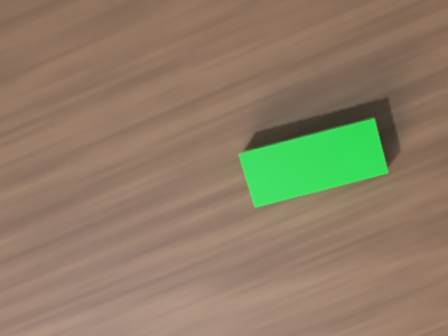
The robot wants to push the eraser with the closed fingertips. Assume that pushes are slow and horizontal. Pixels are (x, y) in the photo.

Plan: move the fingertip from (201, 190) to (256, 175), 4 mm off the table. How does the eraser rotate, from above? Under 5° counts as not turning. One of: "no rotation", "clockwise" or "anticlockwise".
no rotation
